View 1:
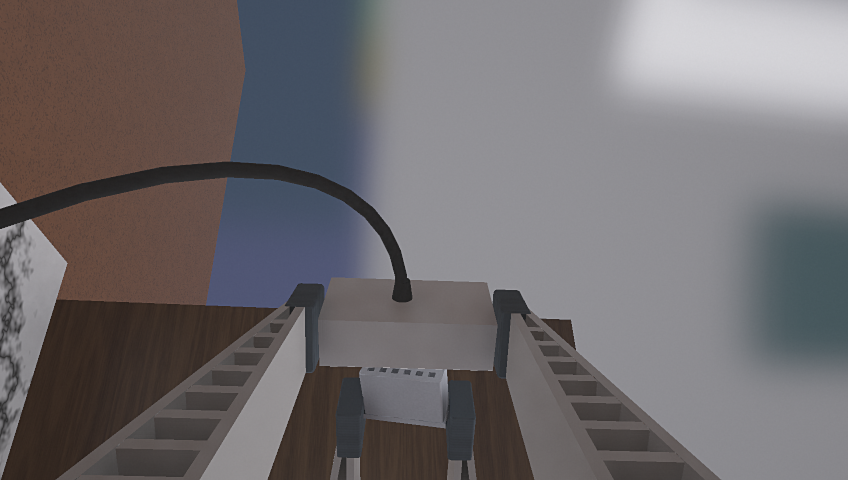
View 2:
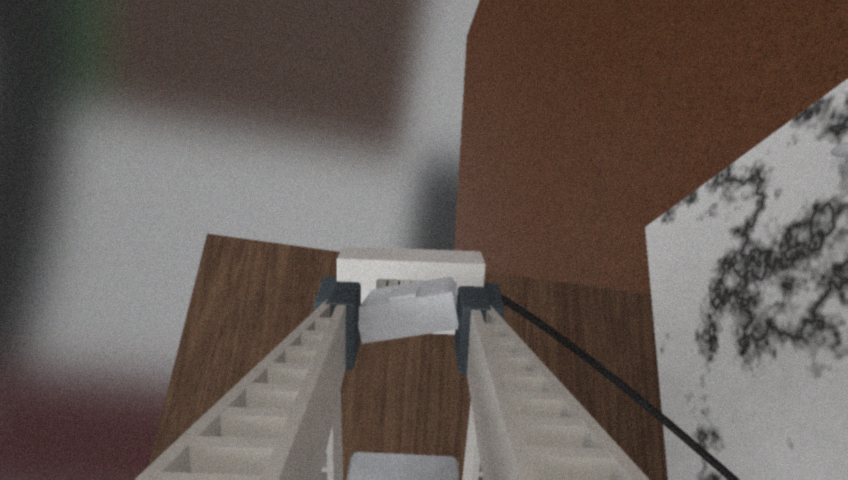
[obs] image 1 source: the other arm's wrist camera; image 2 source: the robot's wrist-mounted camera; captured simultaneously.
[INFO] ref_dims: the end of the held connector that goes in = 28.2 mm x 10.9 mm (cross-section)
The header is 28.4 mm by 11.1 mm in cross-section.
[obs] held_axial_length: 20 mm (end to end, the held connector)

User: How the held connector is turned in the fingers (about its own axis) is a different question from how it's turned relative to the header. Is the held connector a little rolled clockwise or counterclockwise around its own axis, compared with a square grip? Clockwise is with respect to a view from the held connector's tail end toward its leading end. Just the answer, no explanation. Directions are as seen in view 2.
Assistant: counterclockwise

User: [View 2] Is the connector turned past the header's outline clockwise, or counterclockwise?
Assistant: counterclockwise

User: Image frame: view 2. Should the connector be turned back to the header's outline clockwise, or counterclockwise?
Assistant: clockwise

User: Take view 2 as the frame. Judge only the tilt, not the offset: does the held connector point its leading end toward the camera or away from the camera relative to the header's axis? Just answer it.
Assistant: away

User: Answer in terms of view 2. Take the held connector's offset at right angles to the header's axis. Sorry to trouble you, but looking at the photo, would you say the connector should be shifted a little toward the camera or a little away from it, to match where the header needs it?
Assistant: away
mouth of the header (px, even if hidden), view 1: [400, 341]
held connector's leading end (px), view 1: [402, 367]
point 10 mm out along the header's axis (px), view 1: [400, 366]
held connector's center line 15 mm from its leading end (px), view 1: [406, 401]
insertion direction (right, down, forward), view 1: [0.04, -0.92, -0.39]
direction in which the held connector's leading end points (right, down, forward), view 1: [-0.07, -0.89, -0.44]
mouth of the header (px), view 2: [416, 294]
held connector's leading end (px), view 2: [413, 298]
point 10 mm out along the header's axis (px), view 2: [416, 305]
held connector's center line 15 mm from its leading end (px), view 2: [408, 313]
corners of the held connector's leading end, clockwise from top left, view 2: [369, 289], [452, 275], [459, 307], [376, 320]
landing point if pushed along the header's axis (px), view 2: [414, 285]
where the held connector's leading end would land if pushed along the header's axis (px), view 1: [403, 335]
